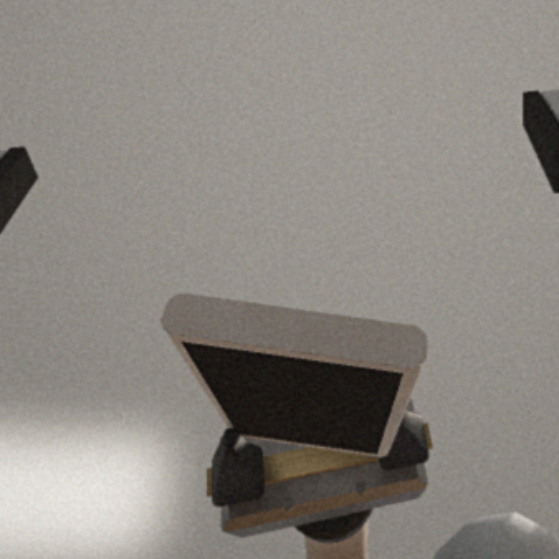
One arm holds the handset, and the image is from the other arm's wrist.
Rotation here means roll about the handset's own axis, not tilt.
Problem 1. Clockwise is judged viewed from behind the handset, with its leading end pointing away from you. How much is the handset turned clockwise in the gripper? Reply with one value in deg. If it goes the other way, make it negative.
-17

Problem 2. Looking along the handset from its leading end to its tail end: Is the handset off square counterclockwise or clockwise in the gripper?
Clockwise
